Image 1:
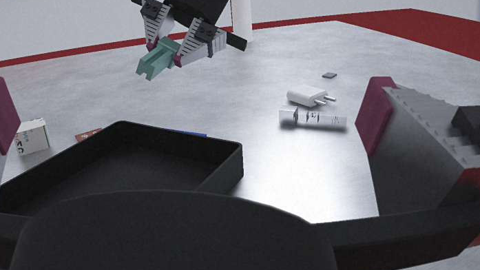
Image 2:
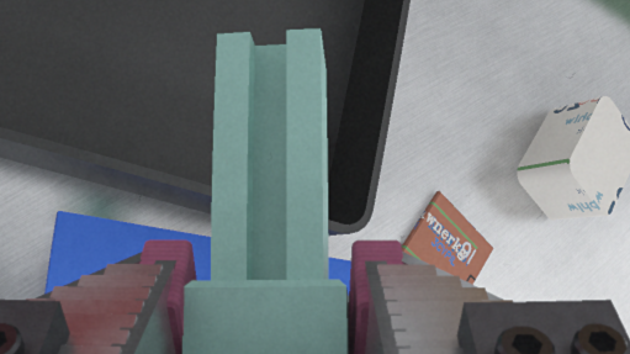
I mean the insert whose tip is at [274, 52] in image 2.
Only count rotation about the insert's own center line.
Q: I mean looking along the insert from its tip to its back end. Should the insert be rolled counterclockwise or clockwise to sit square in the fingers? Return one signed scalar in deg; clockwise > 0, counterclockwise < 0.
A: -5
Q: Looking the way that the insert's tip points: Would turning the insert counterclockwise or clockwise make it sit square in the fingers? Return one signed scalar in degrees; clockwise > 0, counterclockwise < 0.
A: 5
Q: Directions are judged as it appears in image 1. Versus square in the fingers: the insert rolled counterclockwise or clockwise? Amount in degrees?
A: 5° clockwise
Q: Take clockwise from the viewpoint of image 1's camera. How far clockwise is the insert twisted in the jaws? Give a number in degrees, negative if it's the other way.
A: 5
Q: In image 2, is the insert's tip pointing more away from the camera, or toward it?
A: Away
